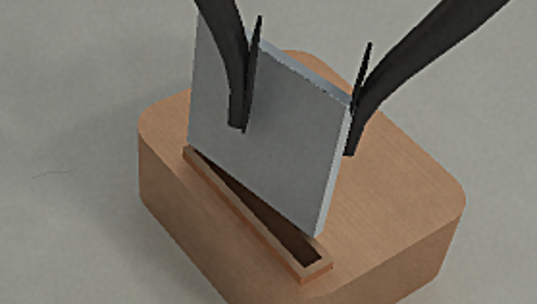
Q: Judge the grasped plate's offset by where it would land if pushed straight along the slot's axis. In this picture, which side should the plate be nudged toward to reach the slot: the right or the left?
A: It should be nudged toward the right.
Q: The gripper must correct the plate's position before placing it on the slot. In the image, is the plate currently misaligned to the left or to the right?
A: To the left
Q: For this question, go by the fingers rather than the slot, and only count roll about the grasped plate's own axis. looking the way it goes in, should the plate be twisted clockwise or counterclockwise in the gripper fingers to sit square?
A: counterclockwise
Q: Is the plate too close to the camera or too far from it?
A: Too far
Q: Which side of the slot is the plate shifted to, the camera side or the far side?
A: The far side, 4.6 mm.
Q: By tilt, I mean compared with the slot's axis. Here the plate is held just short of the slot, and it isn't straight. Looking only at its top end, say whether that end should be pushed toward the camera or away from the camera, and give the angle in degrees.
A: Toward the camera, 2°
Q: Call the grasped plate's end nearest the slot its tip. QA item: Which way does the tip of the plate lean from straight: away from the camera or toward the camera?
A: The tip leans 2° toward the camera.
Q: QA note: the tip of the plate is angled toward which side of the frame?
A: Left
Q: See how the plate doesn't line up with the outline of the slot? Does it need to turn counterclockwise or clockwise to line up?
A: clockwise
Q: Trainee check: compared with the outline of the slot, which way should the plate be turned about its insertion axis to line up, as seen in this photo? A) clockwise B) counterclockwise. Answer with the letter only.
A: A
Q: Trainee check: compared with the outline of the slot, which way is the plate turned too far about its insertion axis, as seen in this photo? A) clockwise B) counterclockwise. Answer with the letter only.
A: B
